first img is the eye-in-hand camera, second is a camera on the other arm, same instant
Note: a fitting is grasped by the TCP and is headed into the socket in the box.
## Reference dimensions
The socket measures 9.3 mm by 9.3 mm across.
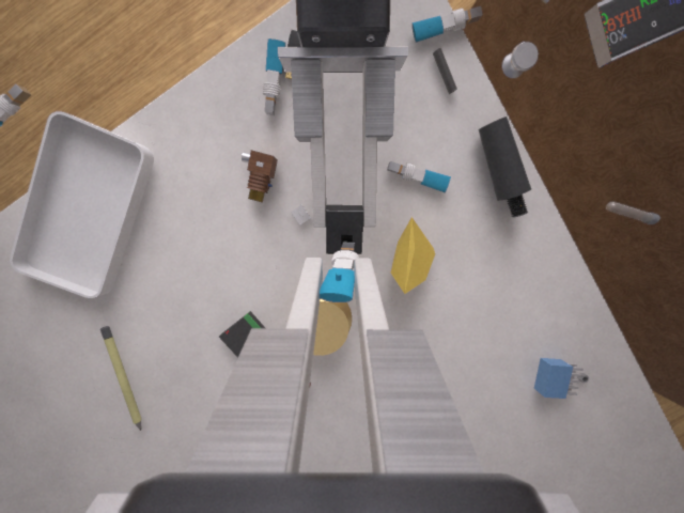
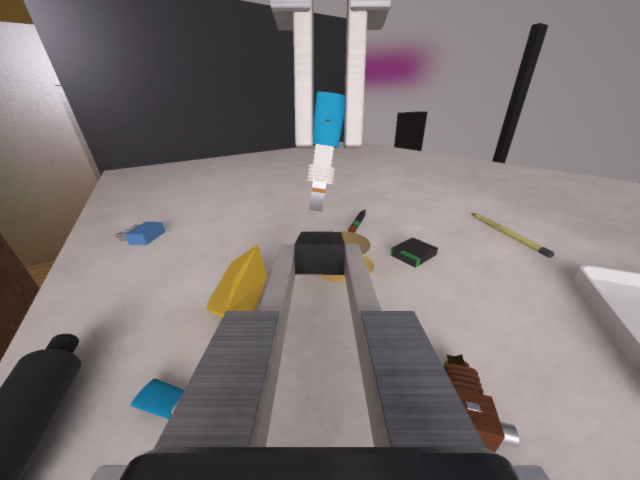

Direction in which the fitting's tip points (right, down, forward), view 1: [0.13, -0.40, 0.91]

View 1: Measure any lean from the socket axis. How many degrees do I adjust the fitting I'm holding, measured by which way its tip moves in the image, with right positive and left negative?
-8°
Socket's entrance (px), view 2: [317, 234]

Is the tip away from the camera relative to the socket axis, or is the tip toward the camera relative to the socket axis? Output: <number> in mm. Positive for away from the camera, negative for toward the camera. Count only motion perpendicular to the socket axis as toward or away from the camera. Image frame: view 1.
-1
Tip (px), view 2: [315, 210]
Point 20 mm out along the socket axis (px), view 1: [347, 250]
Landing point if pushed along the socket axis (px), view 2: [315, 235]
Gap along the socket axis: 16 mm
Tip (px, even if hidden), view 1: [349, 247]
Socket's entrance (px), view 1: [346, 240]
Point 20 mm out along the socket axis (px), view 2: [317, 204]
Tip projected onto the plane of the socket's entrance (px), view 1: [348, 239]
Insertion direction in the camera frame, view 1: [-0.01, -0.40, 0.91]
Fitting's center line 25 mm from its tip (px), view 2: [321, 169]
